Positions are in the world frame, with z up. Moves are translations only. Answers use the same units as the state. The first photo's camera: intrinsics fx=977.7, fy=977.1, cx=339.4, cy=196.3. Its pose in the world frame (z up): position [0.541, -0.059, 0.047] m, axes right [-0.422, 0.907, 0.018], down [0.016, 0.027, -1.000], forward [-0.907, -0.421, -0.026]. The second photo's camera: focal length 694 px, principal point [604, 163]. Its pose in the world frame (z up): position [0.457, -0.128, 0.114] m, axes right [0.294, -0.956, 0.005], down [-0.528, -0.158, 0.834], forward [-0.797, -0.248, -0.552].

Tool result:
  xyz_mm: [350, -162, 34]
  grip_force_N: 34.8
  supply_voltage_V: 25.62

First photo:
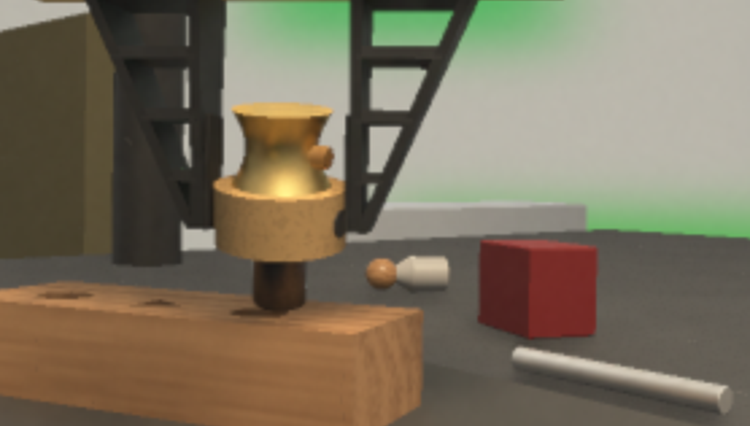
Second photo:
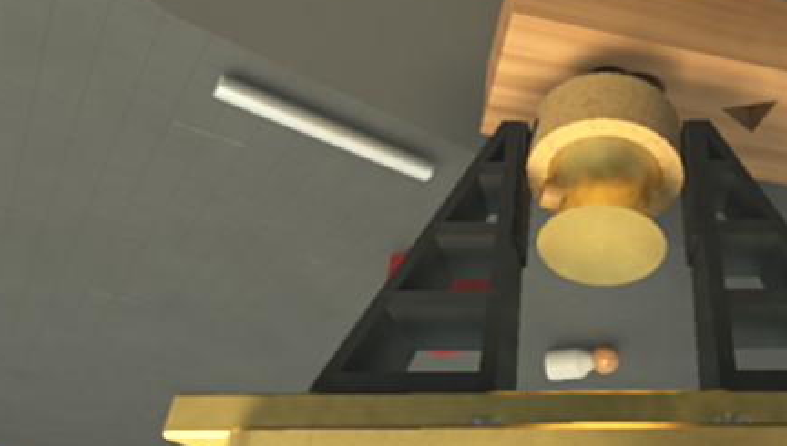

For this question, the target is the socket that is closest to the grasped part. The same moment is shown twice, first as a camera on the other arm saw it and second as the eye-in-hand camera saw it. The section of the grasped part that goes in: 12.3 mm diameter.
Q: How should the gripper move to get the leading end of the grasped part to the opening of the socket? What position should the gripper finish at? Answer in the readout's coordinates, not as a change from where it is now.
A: [346, -170, 31]
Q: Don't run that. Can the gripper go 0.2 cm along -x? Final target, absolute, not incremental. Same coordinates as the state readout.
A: [348, -162, 34]
